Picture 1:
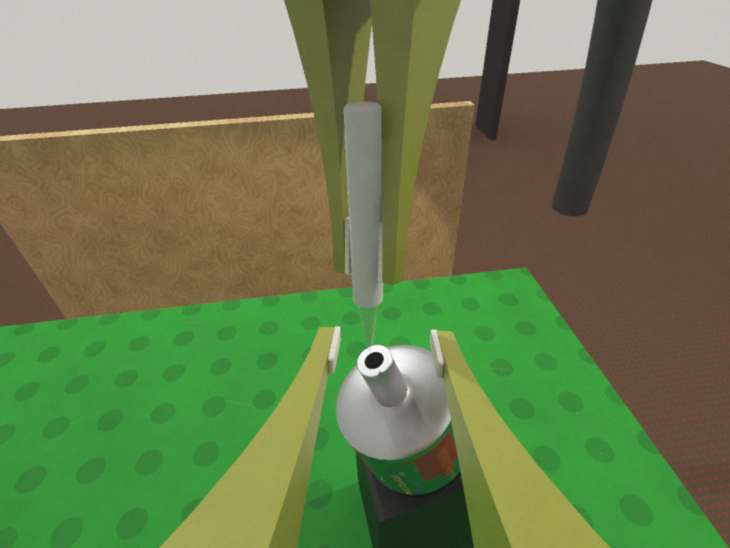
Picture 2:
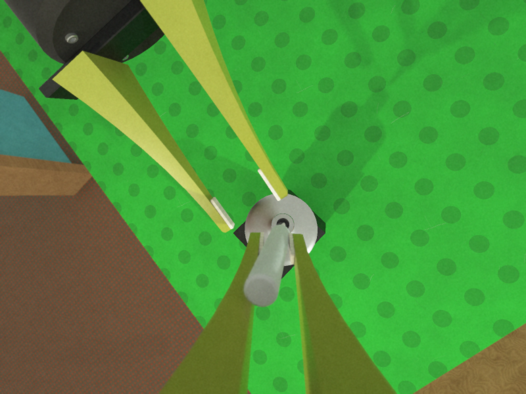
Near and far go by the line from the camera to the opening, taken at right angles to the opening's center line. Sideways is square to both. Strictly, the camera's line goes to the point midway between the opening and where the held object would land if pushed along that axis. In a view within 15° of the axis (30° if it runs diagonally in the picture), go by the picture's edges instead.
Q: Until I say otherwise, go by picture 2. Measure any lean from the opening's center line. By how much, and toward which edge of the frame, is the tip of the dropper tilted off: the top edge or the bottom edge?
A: 19.5° toward the top edge
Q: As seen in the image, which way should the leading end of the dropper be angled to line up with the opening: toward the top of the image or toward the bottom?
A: bottom
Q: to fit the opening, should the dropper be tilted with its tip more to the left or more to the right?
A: left
